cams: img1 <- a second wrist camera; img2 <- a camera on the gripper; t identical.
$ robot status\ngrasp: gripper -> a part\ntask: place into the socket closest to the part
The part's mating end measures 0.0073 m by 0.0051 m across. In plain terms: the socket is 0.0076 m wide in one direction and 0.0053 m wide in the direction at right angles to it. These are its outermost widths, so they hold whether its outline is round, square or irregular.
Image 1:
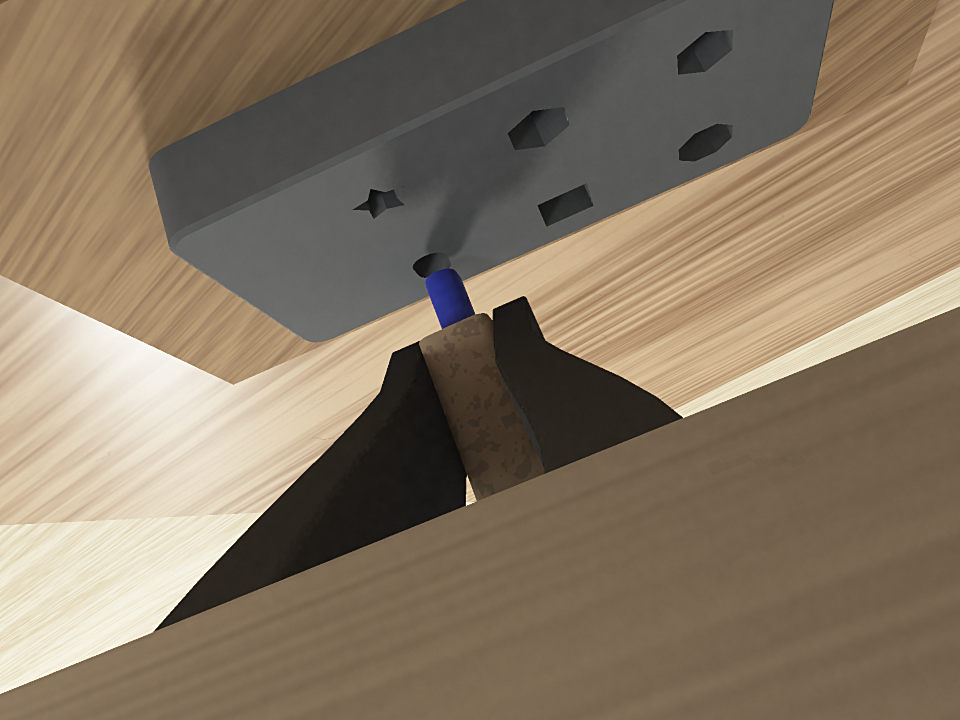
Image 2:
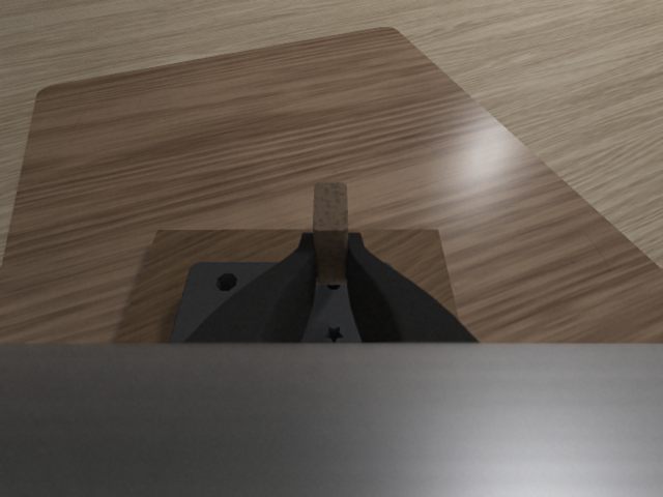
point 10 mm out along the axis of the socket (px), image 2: (333, 268)
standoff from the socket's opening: 2.7 mm
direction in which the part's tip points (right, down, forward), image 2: [0.01, 0.59, 0.81]
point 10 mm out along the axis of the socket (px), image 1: (453, 323)
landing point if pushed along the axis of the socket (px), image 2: (332, 281)
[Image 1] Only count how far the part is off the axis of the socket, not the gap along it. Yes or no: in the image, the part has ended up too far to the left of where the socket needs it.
No
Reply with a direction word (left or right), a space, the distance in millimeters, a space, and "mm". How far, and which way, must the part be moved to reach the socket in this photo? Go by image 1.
left 0.7 mm
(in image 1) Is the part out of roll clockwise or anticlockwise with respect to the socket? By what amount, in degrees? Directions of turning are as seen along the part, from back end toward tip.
0°
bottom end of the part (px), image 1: (442, 280)
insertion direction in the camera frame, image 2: [0.00, 0.59, 0.81]
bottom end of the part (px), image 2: (332, 277)
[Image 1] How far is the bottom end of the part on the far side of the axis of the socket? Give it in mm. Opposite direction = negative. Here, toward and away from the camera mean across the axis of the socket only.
0.3
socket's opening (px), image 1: (432, 265)
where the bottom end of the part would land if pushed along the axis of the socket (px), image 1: (436, 264)
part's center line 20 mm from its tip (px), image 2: (331, 247)
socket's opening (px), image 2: (333, 281)
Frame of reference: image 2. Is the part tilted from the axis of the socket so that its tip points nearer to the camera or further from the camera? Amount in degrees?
0°
